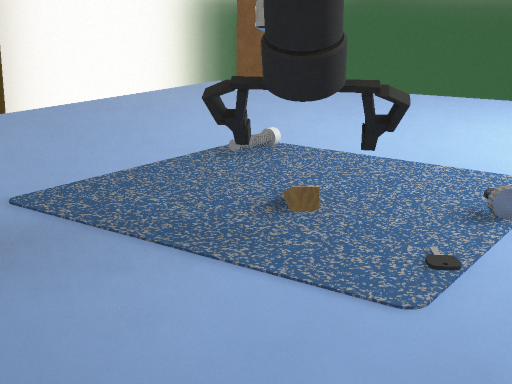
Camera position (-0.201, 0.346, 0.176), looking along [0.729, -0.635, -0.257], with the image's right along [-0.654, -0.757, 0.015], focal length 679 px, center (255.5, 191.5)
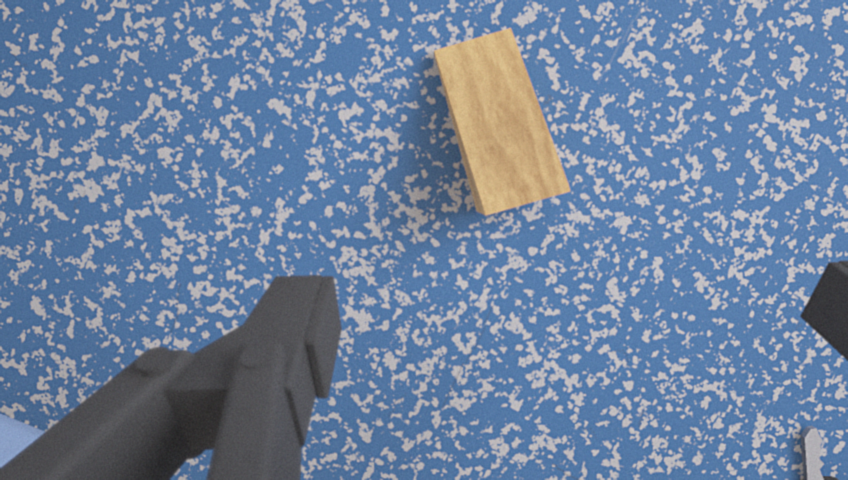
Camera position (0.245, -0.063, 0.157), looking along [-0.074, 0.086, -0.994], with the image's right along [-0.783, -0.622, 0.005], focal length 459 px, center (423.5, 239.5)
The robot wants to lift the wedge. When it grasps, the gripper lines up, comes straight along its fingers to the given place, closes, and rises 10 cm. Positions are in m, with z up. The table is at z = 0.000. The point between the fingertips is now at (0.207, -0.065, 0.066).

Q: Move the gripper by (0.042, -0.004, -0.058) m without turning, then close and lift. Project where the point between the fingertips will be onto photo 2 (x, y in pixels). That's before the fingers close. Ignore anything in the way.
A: (423, 164)

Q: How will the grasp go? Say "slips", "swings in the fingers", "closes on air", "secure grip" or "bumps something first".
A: secure grip

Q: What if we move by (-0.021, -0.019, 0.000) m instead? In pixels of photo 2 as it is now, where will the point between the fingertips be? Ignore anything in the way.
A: (715, 289)
